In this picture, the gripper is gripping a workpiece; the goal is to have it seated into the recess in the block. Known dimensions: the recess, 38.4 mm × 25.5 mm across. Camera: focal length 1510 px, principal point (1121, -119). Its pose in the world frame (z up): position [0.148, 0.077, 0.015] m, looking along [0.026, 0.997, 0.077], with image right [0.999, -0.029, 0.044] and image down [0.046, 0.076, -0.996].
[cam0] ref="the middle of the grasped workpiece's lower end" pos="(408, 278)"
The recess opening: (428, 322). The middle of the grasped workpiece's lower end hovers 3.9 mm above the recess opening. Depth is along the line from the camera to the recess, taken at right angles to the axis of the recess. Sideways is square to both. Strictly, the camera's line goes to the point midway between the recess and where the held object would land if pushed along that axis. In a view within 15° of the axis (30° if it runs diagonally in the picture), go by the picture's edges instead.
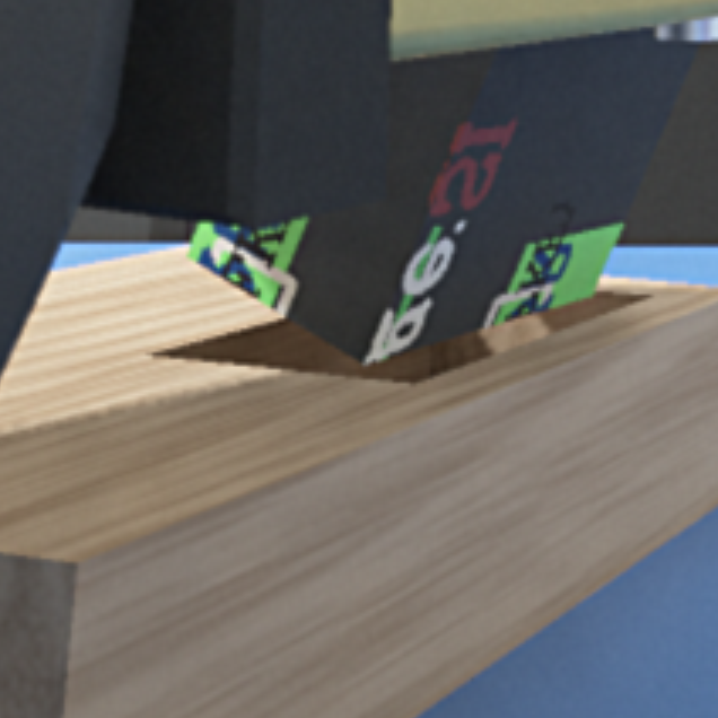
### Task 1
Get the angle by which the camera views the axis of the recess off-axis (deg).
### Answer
78

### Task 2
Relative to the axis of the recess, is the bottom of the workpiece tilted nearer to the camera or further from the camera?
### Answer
Further

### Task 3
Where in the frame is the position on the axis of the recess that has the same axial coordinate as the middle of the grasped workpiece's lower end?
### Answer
(431, 280)

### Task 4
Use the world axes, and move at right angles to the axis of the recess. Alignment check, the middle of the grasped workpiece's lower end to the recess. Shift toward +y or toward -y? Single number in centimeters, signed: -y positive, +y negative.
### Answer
+0.06

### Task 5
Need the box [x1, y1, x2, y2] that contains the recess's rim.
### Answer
[143, 276, 655, 384]

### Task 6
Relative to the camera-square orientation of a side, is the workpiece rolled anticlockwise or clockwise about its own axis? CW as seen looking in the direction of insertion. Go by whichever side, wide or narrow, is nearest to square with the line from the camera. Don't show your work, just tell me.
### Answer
Clockwise

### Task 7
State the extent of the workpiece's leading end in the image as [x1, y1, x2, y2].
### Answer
[185, 211, 592, 365]

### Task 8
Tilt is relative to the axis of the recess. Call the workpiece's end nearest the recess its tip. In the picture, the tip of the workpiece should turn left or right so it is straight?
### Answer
right

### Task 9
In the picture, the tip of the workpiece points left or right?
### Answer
left

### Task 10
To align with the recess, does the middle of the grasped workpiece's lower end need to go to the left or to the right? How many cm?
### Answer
0.20 cm right

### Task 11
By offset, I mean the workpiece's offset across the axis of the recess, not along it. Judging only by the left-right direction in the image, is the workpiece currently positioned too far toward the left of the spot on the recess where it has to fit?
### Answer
Yes

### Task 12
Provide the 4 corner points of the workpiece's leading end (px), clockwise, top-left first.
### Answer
(185, 257), (442, 211), (592, 295), (364, 365)

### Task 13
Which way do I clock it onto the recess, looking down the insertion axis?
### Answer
Counterclockwise

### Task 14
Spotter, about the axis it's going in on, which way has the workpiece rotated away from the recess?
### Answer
Clockwise

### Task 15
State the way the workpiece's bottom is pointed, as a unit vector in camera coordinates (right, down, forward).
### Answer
[-0.39, 0.92, 0.01]

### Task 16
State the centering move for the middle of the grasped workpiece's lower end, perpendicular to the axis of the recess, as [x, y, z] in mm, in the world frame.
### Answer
[2.4, -0.6, 0.0]

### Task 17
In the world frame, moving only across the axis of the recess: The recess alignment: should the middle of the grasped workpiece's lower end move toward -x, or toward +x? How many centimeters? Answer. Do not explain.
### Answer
0.24 cm +x

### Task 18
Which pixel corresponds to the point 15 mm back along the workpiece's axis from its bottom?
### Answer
(470, 132)

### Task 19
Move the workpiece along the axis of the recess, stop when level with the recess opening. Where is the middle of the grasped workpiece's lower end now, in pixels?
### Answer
(405, 319)

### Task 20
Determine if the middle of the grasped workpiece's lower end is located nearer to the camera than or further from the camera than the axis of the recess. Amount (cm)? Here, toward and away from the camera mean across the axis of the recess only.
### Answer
0.15 cm further

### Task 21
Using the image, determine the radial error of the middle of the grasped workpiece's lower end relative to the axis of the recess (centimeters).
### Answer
0.25
